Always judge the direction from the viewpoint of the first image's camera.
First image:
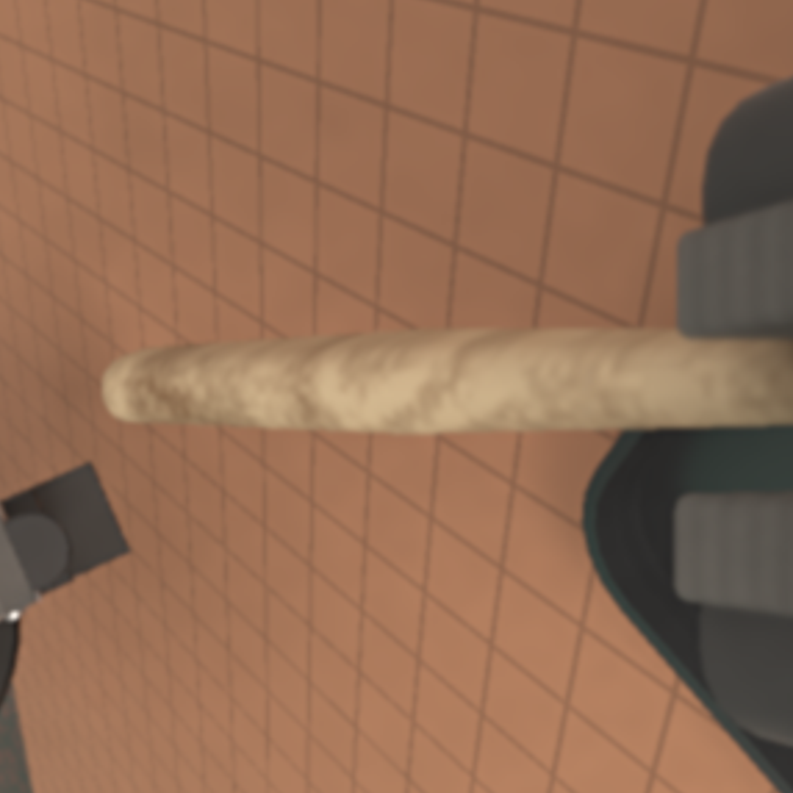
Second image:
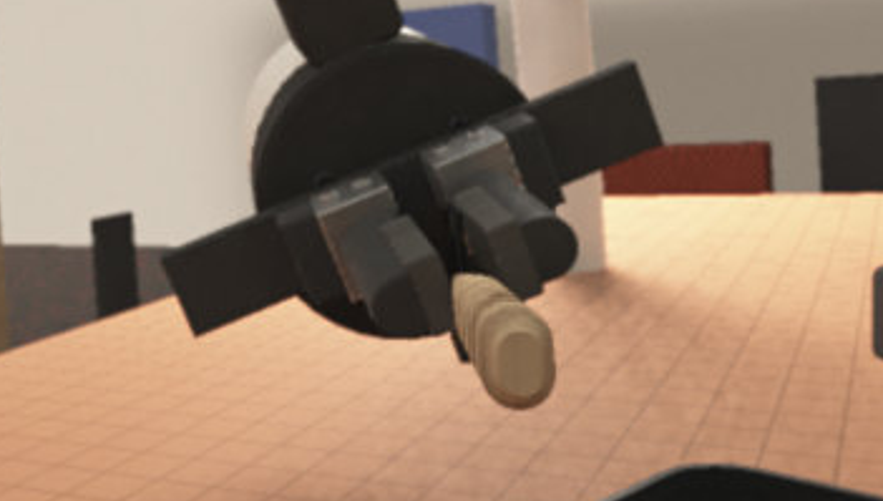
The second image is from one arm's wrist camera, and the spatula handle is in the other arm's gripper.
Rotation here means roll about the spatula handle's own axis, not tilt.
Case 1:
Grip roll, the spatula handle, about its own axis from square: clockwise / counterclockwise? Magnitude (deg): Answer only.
19 degrees counterclockwise
